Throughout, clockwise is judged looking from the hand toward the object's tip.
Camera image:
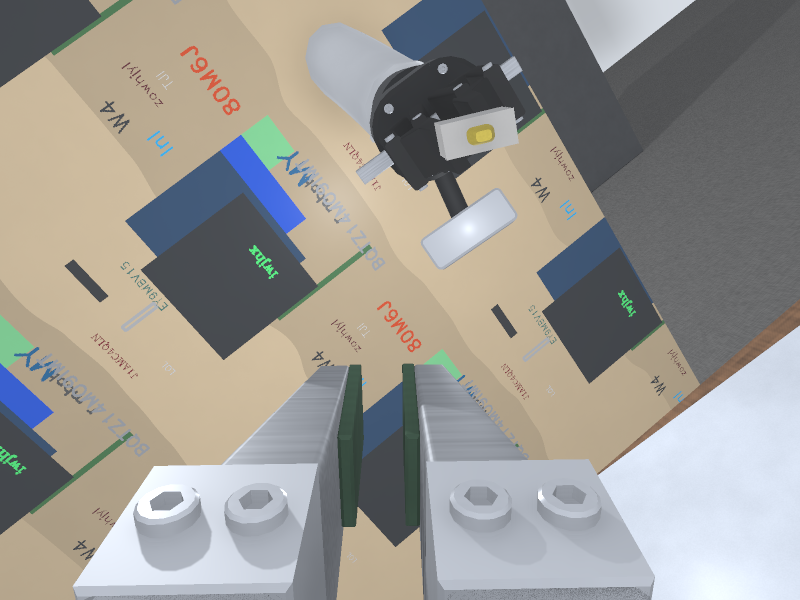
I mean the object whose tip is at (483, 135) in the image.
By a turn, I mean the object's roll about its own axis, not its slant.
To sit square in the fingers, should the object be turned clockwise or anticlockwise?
clockwise

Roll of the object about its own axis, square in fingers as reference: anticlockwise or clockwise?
anticlockwise
